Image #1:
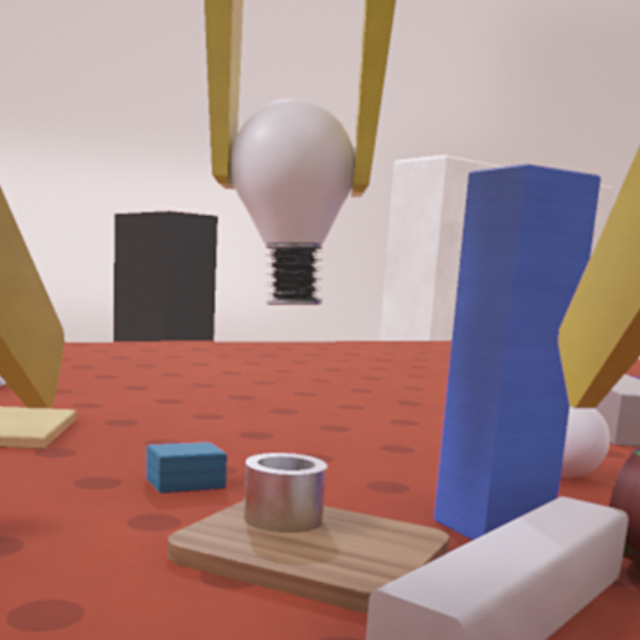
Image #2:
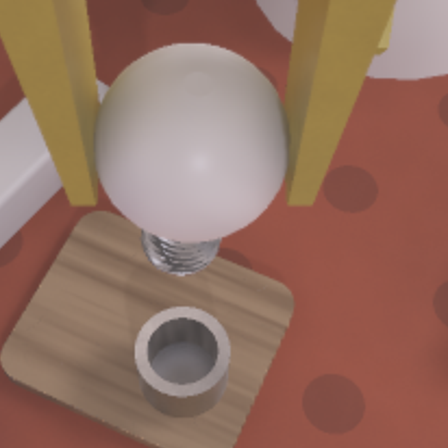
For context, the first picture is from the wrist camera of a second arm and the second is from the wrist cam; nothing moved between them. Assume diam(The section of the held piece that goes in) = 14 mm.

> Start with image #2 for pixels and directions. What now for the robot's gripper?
Swing the held piece's top 4 degrees to the left, pivoting on its lower end. Move the held piece 5 mm toward the viewer. Then push it straight in.
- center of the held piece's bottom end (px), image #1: (294, 304)
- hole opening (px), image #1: (286, 463)
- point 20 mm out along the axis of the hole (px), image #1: (290, 385)
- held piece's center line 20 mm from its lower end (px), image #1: (293, 216)
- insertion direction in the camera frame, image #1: [-0.06, 0.97, 0.22]
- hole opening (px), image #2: (182, 350)
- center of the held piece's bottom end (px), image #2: (180, 241)
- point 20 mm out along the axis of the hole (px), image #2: (181, 312)
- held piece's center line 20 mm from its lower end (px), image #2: (187, 183)
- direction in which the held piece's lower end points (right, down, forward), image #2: [-0.07, 0.45, 0.89]
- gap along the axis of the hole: 40 mm
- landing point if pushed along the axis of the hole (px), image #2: (182, 329)
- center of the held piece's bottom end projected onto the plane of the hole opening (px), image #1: (285, 468)
